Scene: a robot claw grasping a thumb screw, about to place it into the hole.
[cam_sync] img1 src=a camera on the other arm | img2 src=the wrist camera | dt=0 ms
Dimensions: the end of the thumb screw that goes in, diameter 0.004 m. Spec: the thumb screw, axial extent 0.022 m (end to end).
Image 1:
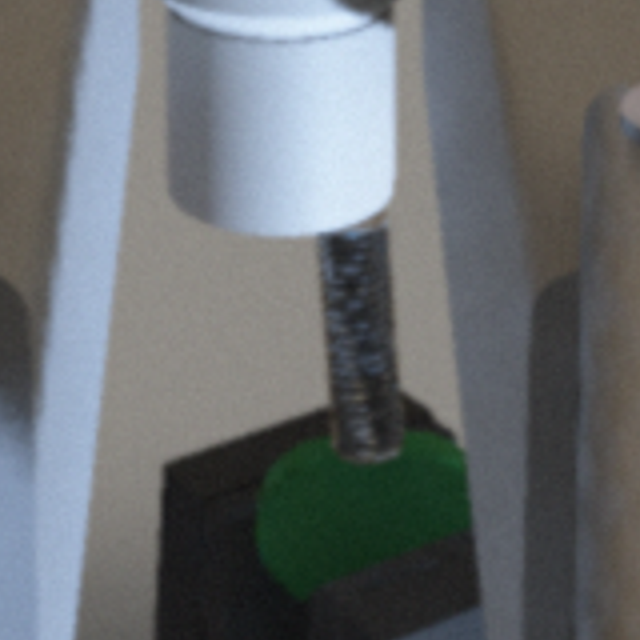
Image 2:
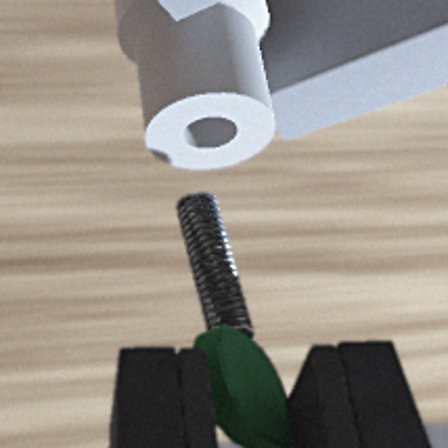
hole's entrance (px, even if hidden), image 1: [279, 184]
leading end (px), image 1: [351, 216]
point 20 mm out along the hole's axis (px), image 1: [279, 531]
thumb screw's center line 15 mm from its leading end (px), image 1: [371, 480]
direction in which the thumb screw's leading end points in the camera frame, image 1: [-0.08, -0.98, -0.20]
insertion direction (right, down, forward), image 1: [0.00, -0.96, -0.27]
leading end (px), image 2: [195, 201]
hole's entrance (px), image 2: [210, 132]
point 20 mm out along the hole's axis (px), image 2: [245, 347]
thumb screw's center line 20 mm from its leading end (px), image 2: [254, 422]
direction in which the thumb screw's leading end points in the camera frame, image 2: [-0.13, -0.76, 0.63]
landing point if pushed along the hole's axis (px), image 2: [190, 167]
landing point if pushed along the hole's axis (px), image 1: [351, 151]

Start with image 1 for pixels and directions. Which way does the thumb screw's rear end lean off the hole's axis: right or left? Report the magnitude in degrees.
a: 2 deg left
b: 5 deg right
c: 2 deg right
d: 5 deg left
b

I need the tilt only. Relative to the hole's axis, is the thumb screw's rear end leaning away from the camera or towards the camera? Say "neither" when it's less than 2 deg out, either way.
towards

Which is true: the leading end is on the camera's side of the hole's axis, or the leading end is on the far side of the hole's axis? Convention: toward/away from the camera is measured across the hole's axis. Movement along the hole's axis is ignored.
far side
